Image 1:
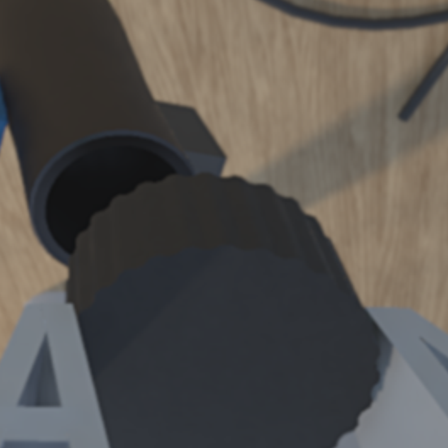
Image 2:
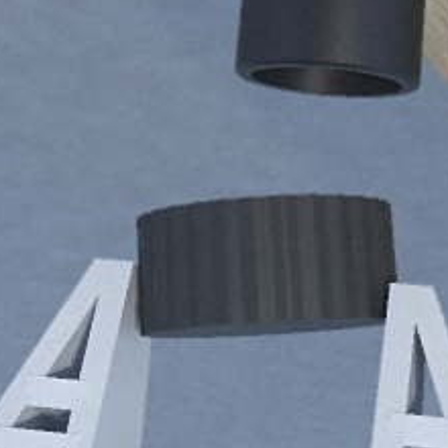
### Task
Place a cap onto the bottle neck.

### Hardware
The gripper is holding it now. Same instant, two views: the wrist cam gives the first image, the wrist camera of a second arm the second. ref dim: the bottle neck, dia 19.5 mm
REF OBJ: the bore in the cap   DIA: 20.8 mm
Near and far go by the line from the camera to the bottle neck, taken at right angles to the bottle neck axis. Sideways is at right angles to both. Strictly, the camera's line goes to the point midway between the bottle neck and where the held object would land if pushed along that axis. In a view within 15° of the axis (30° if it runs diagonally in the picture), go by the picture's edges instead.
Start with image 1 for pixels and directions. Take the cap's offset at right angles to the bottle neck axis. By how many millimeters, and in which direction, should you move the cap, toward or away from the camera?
2.5 mm toward the camera
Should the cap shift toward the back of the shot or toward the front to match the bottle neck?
Toward the front
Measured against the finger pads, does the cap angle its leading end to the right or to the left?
right
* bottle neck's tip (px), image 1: (115, 207)
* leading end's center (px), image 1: (199, 287)
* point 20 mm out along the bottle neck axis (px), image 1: (160, 326)
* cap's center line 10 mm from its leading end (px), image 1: (215, 358)
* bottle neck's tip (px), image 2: (326, 81)
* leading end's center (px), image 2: (263, 212)
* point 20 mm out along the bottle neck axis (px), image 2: (311, 277)
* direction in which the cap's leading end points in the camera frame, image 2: [-0.06, -0.95, 0.31]
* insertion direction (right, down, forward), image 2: [0.09, -0.96, 0.27]
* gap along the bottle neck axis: 14.0 mm
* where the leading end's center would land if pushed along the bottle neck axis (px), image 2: (275, 78)
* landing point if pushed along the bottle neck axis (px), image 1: (163, 209)
